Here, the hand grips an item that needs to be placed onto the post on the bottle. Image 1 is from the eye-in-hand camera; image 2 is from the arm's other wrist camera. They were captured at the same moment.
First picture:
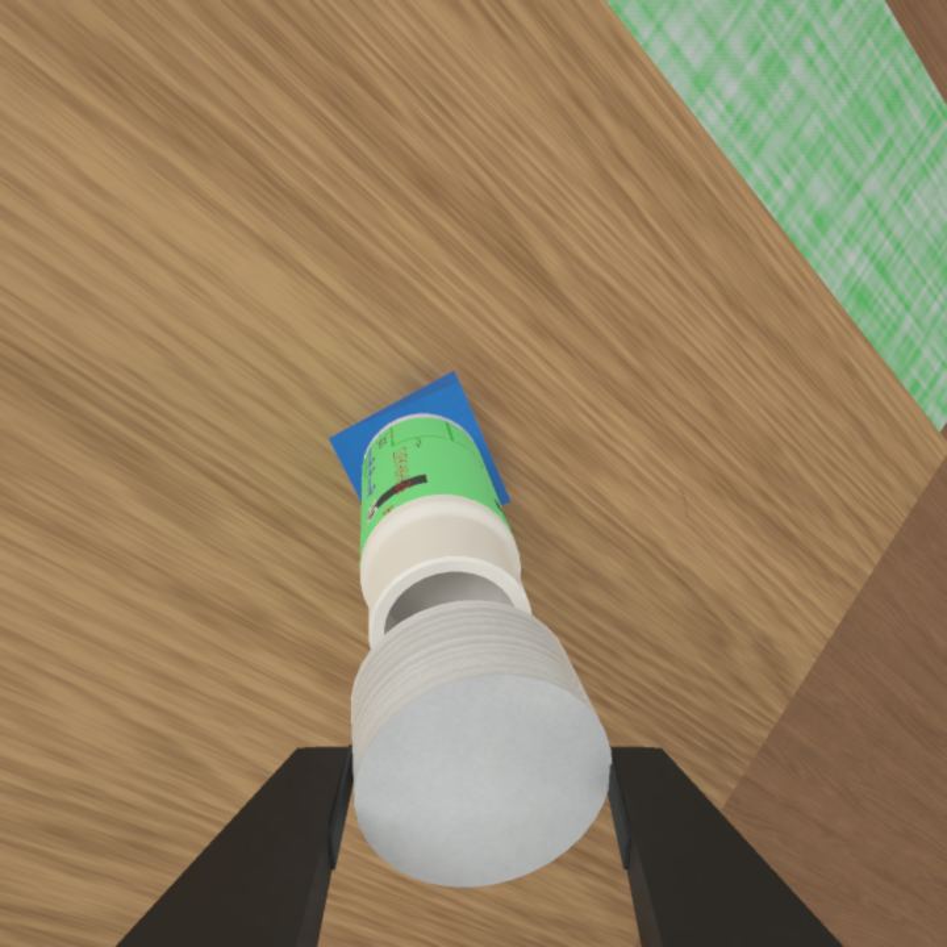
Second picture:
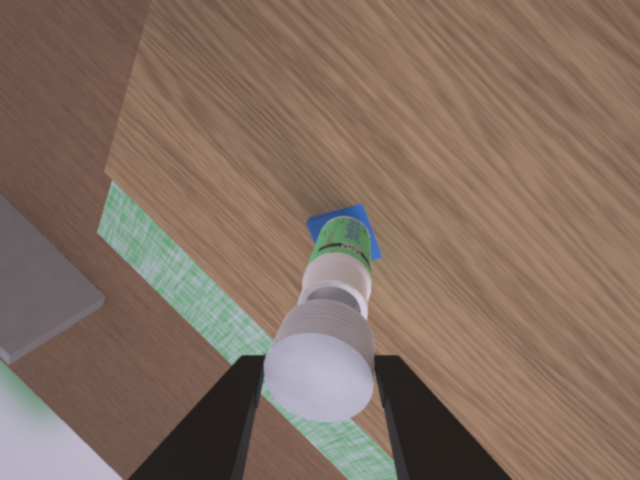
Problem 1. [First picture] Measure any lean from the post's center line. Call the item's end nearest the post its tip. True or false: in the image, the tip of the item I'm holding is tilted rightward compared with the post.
False
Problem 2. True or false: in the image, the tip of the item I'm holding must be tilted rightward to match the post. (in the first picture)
True
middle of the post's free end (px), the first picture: (451, 632)
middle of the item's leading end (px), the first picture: (463, 698)
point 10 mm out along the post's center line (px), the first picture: (457, 661)
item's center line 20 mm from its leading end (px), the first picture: (485, 781)
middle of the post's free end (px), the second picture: (331, 312)
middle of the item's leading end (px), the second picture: (326, 340)
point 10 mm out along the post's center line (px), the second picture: (329, 325)
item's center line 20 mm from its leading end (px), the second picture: (317, 377)
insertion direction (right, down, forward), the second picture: [0.13, -0.35, 0.93]
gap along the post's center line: 2.05 cm
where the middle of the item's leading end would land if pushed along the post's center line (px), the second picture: (331, 311)
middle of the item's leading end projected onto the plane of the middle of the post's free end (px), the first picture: (451, 633)
